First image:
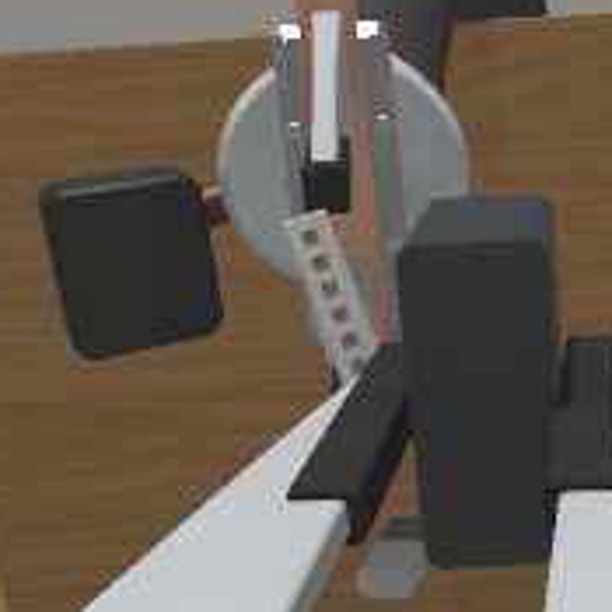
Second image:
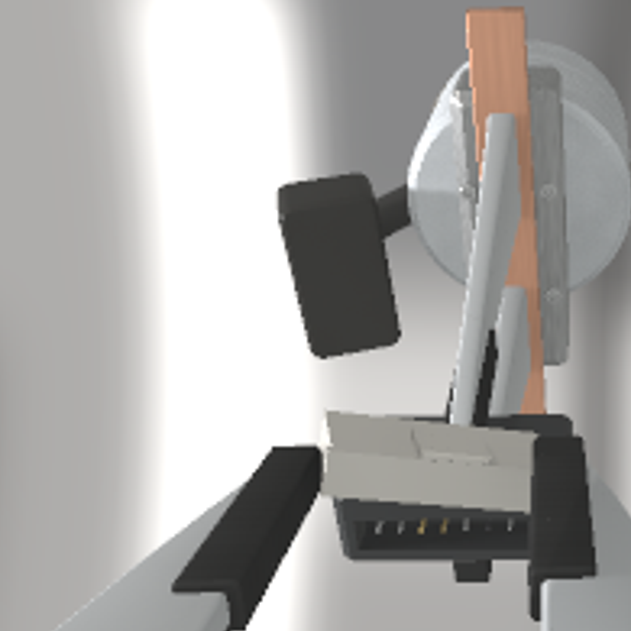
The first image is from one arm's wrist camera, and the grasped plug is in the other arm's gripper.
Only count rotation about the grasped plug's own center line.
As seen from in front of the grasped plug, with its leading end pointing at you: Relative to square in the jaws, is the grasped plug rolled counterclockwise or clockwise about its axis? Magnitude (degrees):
Counterclockwise, 15°

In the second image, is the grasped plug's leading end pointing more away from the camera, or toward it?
Away
